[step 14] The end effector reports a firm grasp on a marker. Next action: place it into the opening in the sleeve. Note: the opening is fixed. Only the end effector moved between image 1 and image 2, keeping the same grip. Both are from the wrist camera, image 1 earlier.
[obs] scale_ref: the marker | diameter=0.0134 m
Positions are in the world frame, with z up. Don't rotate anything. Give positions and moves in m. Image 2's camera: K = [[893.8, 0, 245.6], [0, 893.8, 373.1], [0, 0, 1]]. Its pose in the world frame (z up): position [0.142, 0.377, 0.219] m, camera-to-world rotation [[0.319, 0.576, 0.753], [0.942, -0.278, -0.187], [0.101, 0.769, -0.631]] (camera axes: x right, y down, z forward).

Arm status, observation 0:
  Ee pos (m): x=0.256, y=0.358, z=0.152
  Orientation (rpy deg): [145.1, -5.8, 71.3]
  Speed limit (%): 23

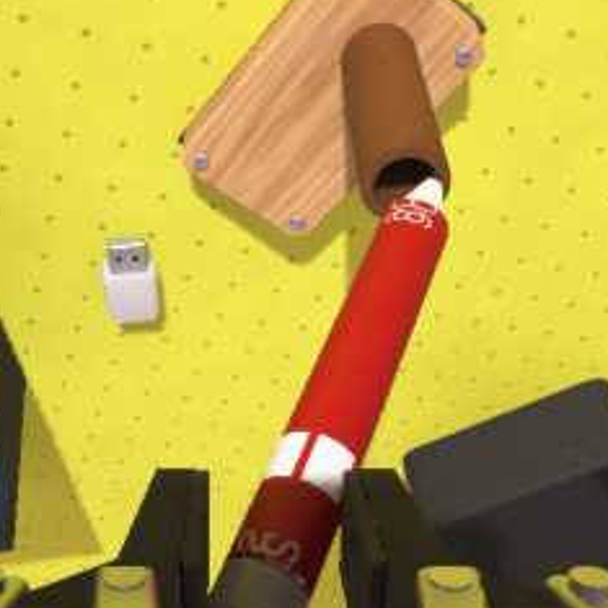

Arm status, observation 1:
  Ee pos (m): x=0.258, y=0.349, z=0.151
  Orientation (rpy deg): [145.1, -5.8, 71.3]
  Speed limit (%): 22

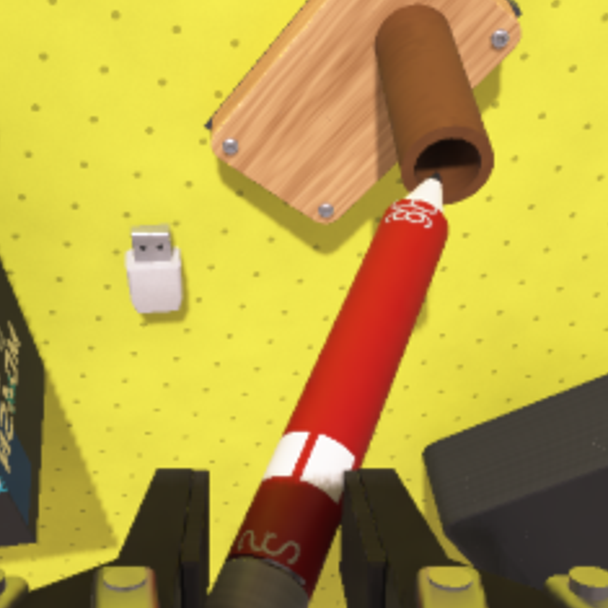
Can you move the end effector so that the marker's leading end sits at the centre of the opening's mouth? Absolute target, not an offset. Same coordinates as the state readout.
x=0.260, y=0.352, z=0.148
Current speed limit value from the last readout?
22%
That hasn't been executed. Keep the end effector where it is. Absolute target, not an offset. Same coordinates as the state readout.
x=0.258, y=0.349, z=0.151
